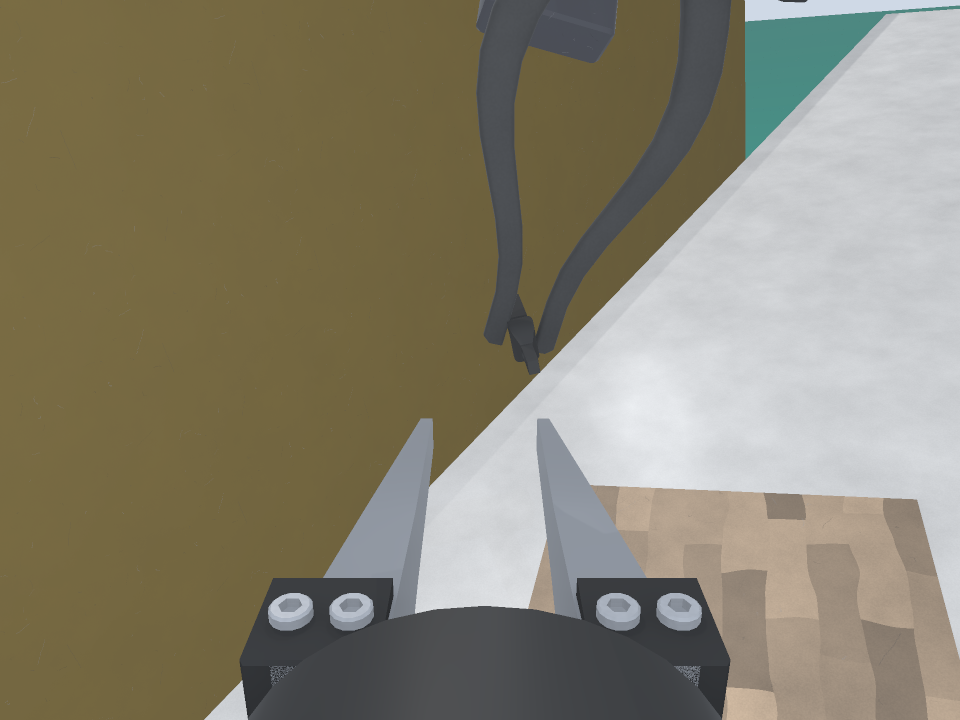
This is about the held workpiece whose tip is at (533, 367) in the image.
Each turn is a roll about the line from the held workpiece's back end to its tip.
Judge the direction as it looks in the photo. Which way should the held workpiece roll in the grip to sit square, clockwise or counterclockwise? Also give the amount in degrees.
Clockwise, 26°
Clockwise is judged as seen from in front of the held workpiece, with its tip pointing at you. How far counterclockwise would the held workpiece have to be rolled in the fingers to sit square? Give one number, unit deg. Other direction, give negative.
-26
